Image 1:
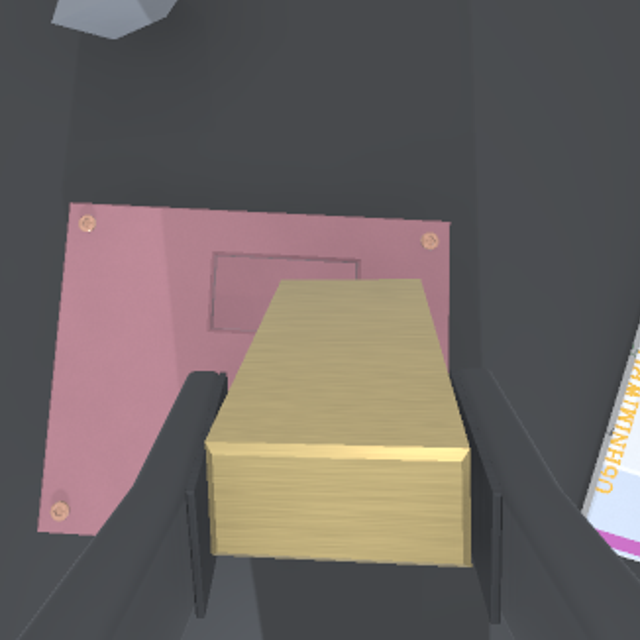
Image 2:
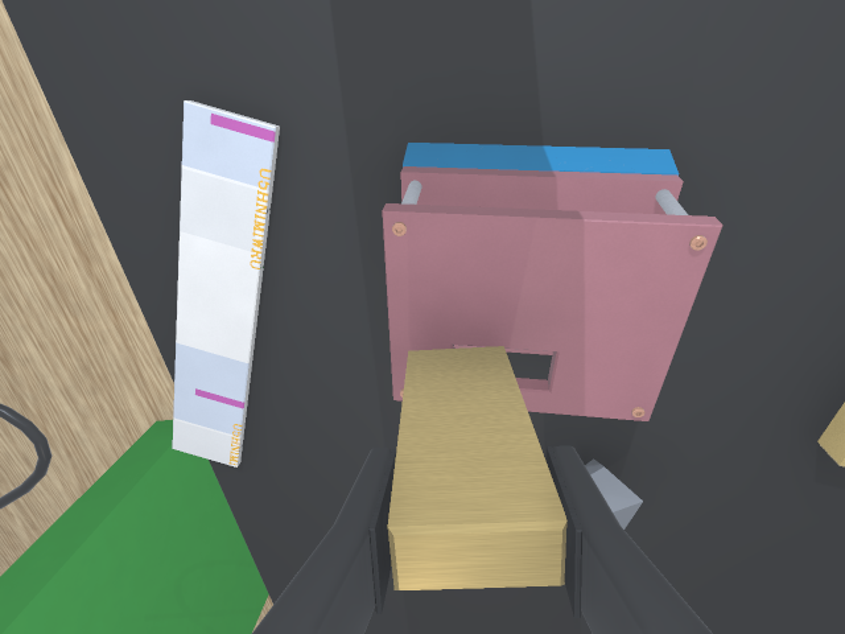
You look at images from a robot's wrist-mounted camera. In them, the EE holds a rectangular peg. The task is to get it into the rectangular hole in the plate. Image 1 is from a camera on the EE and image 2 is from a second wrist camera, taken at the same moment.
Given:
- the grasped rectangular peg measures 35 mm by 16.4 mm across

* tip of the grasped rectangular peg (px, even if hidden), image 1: [351, 309]
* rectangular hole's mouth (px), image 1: [284, 295]
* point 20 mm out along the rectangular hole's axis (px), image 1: [284, 294]
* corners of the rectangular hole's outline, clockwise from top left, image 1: [215, 254], [358, 261], [355, 336], [210, 328]
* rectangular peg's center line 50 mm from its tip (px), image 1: [344, 387]
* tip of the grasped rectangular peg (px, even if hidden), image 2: [456, 367]
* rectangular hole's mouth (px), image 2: [502, 369]
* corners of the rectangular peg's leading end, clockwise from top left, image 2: [411, 352], [500, 348], [500, 382], [414, 386]
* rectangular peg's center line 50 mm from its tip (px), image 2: [465, 444]
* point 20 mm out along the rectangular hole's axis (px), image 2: [502, 407]
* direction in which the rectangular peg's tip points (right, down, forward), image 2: [0.02, -0.33, 0.95]
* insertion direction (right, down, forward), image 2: [0.12, -0.57, 0.81]
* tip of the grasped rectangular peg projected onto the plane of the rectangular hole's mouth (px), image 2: [457, 360]
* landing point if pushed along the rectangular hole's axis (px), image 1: [349, 309]
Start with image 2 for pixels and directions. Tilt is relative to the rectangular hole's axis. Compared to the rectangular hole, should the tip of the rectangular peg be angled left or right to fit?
Right.
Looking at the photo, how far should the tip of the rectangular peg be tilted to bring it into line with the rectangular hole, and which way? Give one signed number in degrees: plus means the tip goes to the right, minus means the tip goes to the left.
6°
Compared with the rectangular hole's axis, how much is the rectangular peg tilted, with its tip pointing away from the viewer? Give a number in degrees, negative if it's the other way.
16
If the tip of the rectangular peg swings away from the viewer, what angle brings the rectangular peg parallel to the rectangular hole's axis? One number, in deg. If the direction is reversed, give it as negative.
-16
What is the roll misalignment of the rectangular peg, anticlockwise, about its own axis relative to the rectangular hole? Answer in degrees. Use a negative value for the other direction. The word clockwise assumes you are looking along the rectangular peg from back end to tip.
4
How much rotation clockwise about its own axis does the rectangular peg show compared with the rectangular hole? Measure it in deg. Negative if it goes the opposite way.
-4
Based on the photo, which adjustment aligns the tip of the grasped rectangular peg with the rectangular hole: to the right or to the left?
right
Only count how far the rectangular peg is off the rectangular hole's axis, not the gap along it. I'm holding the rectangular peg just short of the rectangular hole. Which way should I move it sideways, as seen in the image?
Right.
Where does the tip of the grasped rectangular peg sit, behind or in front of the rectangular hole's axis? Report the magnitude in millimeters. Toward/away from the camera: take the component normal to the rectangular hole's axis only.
in front, 3.3 mm
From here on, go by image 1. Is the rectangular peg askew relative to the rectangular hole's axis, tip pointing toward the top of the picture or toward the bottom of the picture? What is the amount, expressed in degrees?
up, 16 deg
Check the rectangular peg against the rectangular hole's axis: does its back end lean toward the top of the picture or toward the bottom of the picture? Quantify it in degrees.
down, 16 deg
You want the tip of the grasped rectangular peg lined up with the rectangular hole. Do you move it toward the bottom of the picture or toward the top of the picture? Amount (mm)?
up, 3.7 mm
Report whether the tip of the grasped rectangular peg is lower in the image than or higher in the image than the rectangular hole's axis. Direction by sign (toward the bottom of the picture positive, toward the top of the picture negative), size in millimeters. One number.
3.7
